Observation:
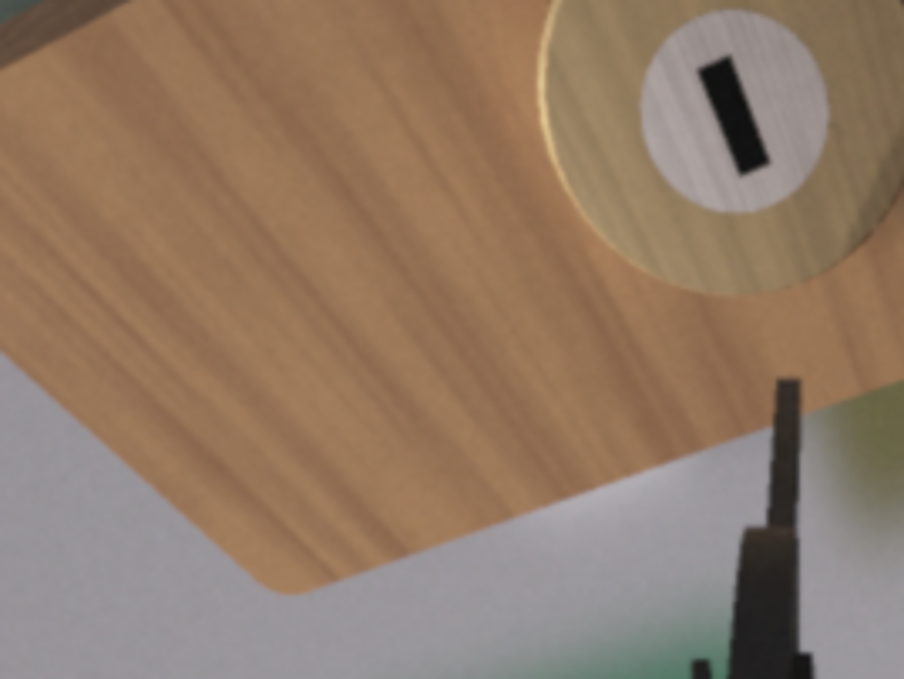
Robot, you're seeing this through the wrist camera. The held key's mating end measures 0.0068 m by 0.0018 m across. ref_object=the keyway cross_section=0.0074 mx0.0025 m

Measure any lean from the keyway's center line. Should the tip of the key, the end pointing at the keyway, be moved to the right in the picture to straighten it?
No
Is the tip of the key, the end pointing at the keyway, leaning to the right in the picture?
Yes
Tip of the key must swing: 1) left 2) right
1
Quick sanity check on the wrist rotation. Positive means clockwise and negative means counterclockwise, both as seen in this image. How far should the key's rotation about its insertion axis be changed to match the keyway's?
-20°
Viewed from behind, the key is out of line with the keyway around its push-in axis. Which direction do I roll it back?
Counterclockwise
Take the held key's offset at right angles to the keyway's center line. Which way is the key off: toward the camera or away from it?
Away from the camera, 18.0 mm.
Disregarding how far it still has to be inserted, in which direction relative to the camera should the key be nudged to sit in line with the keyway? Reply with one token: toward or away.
toward
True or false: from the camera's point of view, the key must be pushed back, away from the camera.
False
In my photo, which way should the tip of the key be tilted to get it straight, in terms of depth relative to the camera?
Away from the camera
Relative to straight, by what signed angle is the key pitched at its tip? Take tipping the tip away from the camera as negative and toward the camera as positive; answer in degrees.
+2°
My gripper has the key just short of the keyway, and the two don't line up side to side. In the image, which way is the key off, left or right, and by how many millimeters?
Right, 1.7 mm
